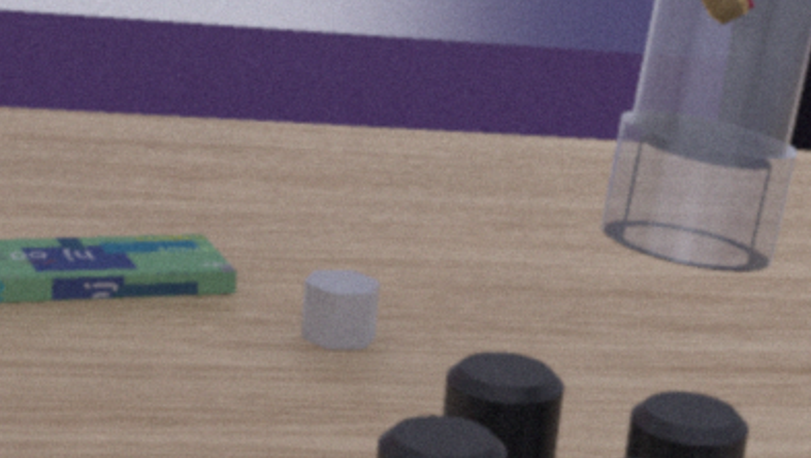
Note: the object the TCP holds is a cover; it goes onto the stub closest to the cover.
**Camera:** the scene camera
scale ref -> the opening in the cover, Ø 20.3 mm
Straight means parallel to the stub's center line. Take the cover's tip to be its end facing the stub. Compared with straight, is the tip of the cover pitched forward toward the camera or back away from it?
The tip is pitched forward toward the camera.
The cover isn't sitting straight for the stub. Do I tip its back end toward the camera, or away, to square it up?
Toward
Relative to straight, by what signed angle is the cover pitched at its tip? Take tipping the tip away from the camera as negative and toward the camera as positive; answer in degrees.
+5°
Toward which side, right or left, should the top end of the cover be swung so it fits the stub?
left
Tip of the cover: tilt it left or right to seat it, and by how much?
Right by 4°
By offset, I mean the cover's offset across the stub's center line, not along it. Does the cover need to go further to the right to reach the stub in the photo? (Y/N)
Y
